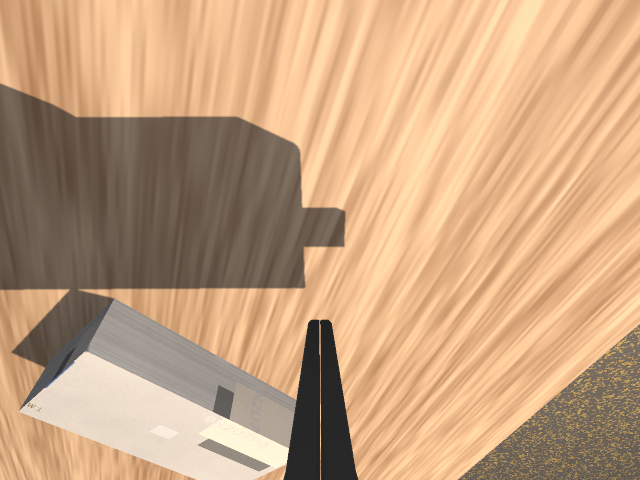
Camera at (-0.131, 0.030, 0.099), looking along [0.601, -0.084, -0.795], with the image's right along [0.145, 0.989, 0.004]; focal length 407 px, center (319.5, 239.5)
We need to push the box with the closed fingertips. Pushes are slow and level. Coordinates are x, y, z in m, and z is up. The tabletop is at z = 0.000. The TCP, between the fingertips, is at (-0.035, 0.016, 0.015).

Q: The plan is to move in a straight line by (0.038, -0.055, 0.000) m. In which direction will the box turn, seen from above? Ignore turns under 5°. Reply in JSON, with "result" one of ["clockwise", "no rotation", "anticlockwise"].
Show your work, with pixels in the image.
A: The push goes from (319, 324) to (189, 405).
In the image, it goes mostly left.
The center of mass is at (179, 408). Projected to the push's height, it's at (176, 417).
The push's line passes through the center of mass.
Pushing left, through the center of mass, slides it with almost no turn.
Answer: {"result": "no rotation"}

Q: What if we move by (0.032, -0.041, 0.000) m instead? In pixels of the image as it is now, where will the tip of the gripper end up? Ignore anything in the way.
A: (221, 393)

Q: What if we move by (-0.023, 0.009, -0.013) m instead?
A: (337, 236)

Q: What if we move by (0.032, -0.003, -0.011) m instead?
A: (324, 357)

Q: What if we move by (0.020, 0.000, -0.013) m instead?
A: (327, 333)
